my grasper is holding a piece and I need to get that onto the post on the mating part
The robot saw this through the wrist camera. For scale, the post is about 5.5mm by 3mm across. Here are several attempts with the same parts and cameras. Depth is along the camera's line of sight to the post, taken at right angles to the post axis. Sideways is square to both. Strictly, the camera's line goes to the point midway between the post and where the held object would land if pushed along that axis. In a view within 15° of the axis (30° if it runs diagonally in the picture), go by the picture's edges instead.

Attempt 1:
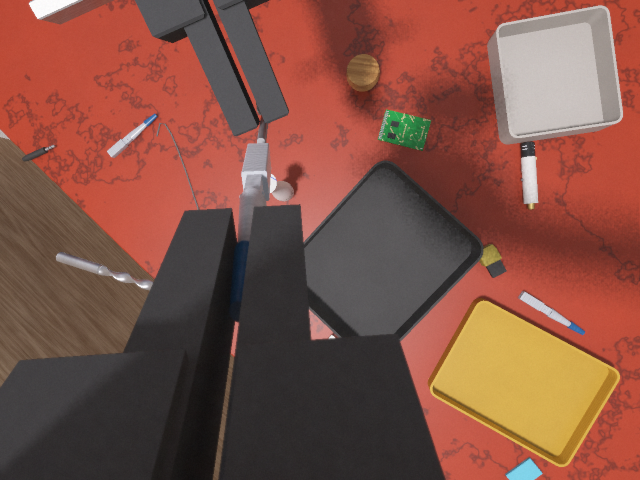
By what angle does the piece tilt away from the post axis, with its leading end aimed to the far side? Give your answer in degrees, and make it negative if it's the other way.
0

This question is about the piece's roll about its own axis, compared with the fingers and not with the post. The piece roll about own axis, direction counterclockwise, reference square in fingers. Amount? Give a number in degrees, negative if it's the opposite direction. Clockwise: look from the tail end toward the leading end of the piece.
0

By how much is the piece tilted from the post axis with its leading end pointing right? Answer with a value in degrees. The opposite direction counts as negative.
0

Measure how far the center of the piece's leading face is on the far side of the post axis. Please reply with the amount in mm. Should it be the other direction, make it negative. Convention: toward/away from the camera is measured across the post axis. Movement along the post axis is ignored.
0.0

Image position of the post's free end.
(261, 145)

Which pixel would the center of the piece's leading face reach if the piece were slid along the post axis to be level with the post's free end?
(261, 145)

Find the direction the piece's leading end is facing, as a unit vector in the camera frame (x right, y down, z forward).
[-0.07, -0.53, 0.85]

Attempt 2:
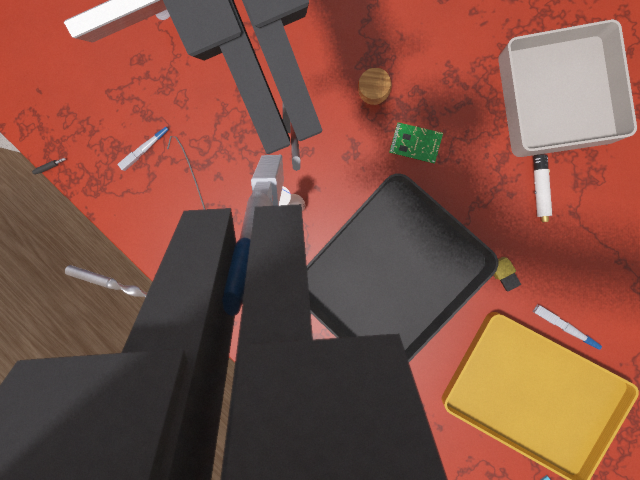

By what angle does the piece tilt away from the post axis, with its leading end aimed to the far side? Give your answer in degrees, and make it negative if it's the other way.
3

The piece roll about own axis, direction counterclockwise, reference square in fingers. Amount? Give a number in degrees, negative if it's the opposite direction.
0

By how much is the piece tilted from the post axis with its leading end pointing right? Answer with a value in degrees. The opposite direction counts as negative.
4

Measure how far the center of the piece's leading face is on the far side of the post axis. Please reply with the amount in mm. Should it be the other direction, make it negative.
-0.1

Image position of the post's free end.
(296, 163)

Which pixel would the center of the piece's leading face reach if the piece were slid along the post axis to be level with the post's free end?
(273, 163)

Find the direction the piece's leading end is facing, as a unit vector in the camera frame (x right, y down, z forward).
[0.00, -0.46, 0.89]

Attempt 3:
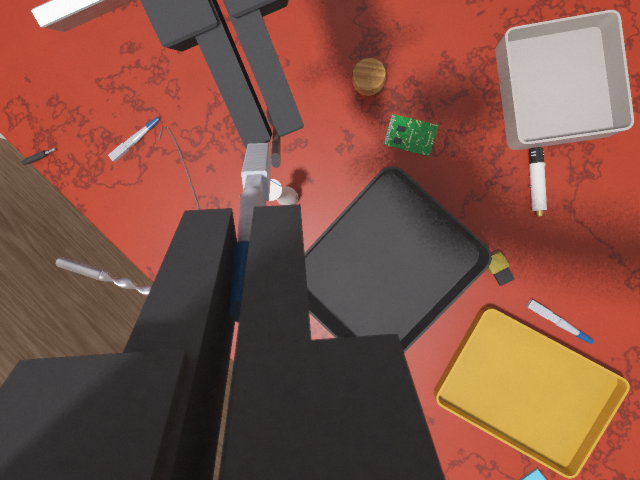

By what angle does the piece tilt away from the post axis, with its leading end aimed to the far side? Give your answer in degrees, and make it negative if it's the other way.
0

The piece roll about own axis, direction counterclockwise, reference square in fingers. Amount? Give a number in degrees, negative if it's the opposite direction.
0

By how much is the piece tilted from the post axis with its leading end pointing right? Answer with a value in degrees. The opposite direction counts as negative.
0

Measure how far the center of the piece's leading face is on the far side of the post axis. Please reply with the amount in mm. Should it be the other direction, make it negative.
-1.2

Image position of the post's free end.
(275, 160)

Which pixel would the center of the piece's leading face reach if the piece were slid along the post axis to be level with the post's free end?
(259, 155)

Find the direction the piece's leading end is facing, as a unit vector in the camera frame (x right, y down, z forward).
[-0.07, -0.53, 0.85]

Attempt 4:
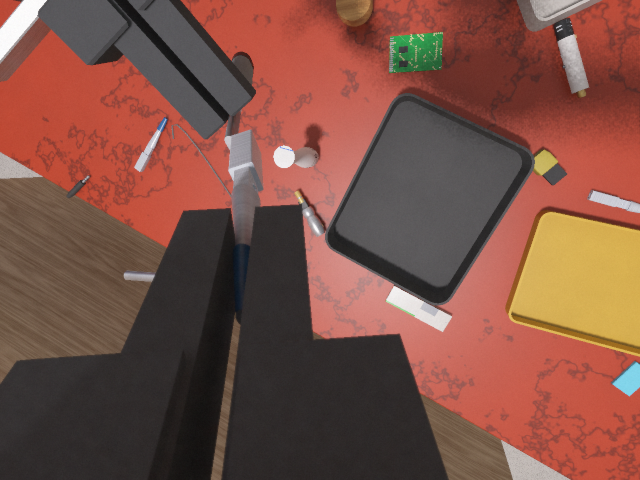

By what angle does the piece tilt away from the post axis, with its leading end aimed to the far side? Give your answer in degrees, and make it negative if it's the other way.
1

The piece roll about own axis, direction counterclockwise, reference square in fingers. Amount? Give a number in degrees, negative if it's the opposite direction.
14

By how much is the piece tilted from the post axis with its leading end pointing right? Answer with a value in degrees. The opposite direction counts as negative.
-2

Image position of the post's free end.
(230, 143)

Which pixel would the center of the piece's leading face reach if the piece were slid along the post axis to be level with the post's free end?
(246, 142)

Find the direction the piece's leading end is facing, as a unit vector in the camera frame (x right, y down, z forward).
[-0.14, -0.59, 0.80]

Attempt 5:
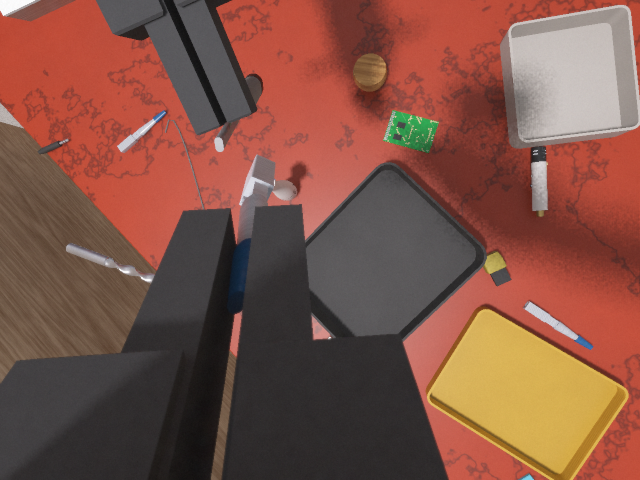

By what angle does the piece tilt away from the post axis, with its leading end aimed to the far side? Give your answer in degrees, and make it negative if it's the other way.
7

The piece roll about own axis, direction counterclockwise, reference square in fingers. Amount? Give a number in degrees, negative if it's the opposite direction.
-28

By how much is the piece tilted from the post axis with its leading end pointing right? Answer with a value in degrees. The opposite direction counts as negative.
-1

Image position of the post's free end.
(219, 144)

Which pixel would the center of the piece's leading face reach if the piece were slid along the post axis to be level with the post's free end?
(264, 159)

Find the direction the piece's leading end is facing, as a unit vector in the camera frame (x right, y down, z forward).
[-0.07, -0.45, 0.89]

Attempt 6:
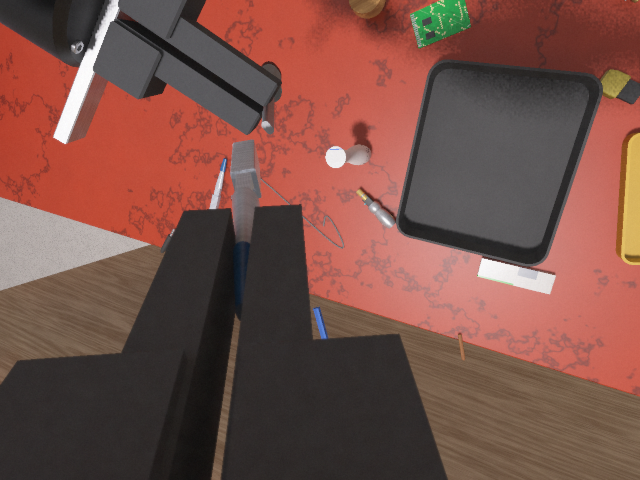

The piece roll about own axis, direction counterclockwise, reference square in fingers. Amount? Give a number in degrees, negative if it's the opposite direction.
6

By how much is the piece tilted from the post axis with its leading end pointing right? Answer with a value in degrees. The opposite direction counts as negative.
-3

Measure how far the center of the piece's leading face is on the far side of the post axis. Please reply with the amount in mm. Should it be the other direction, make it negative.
5.2

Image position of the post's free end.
(267, 127)

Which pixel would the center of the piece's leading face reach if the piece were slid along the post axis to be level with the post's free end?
(249, 138)

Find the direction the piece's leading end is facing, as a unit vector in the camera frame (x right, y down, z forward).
[-0.14, -0.54, 0.83]
